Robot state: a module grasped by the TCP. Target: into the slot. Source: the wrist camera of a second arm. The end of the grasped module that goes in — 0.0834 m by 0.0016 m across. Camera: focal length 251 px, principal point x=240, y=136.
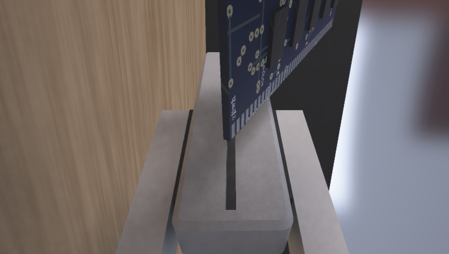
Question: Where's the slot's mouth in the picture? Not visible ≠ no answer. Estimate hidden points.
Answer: x=231, y=107
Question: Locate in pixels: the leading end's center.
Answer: x=295, y=64
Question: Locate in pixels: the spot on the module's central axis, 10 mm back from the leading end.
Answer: x=301, y=32
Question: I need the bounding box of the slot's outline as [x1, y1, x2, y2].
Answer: [225, 57, 236, 206]
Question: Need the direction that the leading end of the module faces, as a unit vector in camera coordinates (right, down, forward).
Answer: [-0.01, 0.75, 0.66]
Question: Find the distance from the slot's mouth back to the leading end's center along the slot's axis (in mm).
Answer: 17.5
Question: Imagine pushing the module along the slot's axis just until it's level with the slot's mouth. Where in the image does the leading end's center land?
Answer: x=287, y=109
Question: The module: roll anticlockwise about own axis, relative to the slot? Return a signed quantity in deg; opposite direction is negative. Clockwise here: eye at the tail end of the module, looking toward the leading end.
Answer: -31
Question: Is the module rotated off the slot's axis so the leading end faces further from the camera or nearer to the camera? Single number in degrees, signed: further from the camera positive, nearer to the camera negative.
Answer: -1
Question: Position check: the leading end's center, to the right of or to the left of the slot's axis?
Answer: Right
